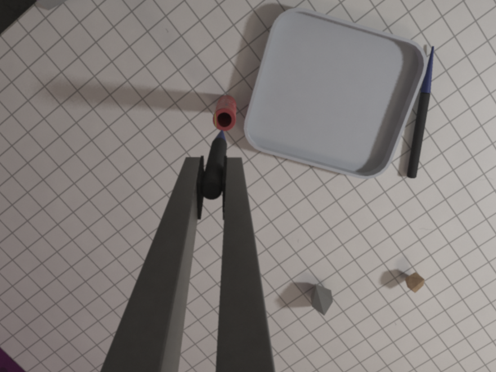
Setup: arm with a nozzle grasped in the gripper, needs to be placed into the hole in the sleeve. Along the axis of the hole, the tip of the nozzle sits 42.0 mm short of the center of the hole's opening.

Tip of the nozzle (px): x=221, y=131
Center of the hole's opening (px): x=224, y=119
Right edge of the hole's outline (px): x=231, y=119
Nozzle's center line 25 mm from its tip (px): x=220, y=140
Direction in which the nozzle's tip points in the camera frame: [0.01, -0.27, 0.96]
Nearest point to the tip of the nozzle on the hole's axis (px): x=222, y=131
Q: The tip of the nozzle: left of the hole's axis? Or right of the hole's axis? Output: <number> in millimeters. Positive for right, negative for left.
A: -0.2
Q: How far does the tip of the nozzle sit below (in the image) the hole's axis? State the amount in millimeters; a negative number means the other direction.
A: -0.5
